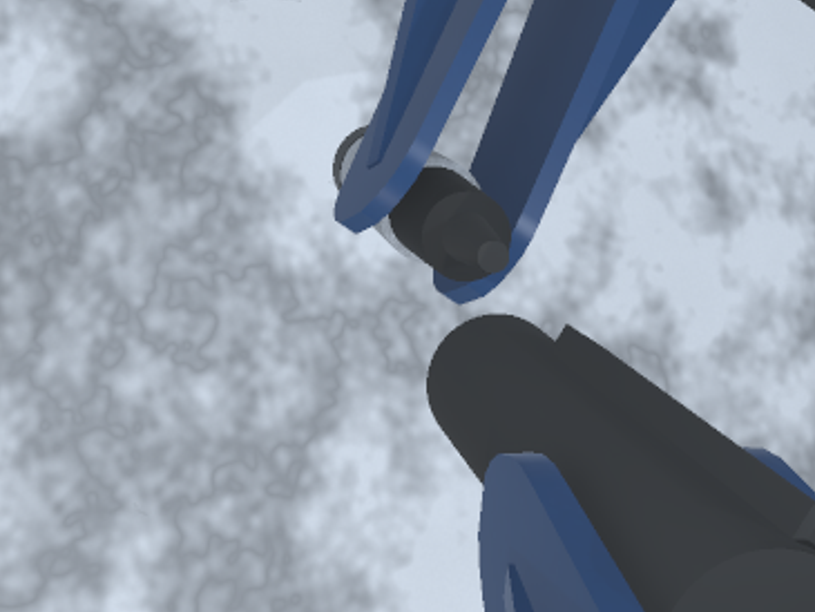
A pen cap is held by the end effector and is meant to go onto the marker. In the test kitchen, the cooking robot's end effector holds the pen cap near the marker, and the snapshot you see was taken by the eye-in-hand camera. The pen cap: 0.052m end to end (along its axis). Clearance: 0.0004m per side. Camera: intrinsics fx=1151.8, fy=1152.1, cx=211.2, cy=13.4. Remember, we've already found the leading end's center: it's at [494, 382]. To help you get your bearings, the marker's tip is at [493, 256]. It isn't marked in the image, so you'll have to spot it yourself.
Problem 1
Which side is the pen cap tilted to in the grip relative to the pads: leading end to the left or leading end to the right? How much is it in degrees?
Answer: 0°
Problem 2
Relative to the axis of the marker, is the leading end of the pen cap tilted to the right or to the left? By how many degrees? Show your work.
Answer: Leading end at [494, 382]
30 mm back along its center line: [616, 508]
If it were straight, that would be at [613, 514]
The difference has a component of 2.2 px to the right
At about 12.31 px/mm, that's 2.2 / 12.31 = 0.2 mm
Its back end leans asin(0.2 / 30) = 0° that way
Final answer: 0°
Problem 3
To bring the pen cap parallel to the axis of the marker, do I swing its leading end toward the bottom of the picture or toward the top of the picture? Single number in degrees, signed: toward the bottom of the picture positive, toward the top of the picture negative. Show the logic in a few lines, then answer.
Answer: Leading end at [494, 382]
30 mm back along its center line: [616, 508]
If it were straight, that would be at [613, 514]
The difference has a component of 5.4 px toward the top of the picture
At about 12.49 px/mm, that's 5.4 / 12.49 = 0.4 mm
Its back end leans asin(0.4 / 30) = 1° that way, so its leading end points toward the bottom of the picture
Final answer: -1
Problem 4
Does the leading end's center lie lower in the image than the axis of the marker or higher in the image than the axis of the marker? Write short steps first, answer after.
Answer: Leading end at [494, 382], marker at [493, 256]
Gap along the axis ≈ 1.3 mm
Pushed straight on, it lands at [490, 378]
Its miss has a component of 121.7 px toward the bottom of the picture
Scale that way ≈ 9.36 px/mm
Offset = 121.7 / 9.36 = 13.0 mm
Final answer: lower
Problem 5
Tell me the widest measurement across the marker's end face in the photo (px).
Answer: 33
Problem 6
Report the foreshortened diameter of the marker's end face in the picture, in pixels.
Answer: 32
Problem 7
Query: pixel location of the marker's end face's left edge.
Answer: [477, 257]
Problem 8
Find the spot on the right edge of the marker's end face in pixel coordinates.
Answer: [509, 256]
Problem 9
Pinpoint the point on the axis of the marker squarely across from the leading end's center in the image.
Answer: [497, 259]
